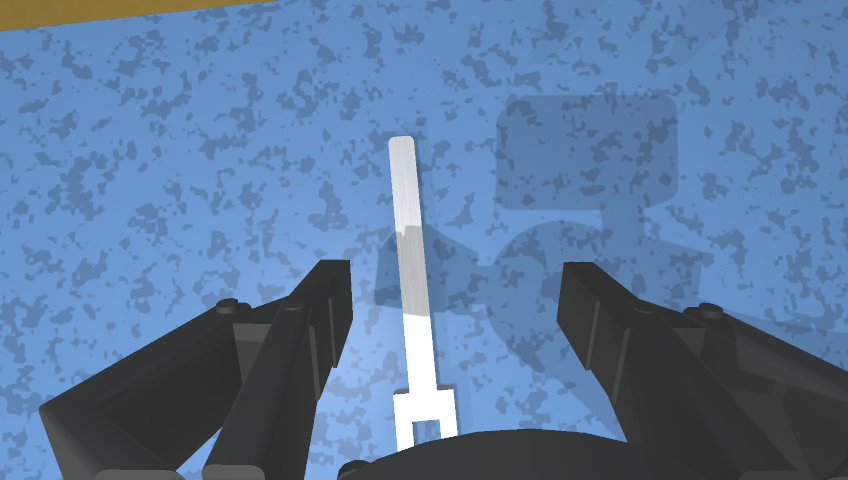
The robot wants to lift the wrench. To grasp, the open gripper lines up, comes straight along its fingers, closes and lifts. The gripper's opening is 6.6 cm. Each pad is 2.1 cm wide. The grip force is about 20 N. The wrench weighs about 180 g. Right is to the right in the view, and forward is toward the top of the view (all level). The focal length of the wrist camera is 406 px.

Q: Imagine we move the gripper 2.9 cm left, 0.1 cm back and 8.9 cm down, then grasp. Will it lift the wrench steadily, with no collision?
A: Yes

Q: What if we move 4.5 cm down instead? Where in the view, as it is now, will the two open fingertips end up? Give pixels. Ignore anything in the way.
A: (370, 288) and (524, 289)

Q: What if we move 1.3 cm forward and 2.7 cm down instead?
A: (365, 254) and (536, 256)

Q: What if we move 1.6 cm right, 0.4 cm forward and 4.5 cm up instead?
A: (391, 273) and (708, 276)

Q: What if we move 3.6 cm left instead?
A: (240, 290) and (447, 292)

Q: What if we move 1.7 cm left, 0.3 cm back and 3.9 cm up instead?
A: (243, 306) and (543, 309)

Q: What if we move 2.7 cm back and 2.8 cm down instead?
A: (363, 360) and (537, 361)

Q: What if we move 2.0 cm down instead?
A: (361, 289) and (541, 290)

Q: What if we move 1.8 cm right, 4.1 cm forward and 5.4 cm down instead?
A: (413, 198) and (556, 200)
